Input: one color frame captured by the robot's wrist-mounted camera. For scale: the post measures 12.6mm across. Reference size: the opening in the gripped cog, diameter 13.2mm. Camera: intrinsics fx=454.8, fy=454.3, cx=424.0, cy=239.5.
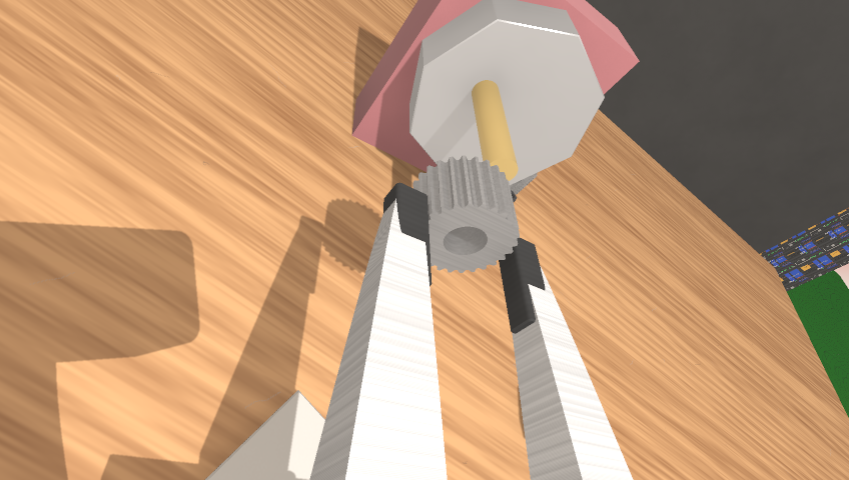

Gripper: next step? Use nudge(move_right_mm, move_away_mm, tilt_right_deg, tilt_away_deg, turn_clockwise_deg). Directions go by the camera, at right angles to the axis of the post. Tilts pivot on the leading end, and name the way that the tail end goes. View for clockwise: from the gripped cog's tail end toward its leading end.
nudge(15.6, 15.9, 0, 0, 0)

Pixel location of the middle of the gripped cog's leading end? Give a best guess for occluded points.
(459, 194)

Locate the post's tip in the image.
(501, 171)

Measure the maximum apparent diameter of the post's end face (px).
33 px

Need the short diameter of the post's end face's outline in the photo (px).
24 px

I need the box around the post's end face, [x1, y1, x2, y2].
[485, 158, 518, 183]

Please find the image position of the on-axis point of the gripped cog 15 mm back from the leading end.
(463, 228)

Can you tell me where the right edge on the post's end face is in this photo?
(518, 168)

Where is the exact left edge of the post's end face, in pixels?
(485, 174)

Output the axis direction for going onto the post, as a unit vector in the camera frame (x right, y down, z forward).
[-0.03, -0.76, 0.65]

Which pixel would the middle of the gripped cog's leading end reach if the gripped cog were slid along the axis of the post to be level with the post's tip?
(454, 146)

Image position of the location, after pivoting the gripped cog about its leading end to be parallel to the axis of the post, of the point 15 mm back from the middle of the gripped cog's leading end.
(463, 228)

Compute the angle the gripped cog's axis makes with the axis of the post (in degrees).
0°
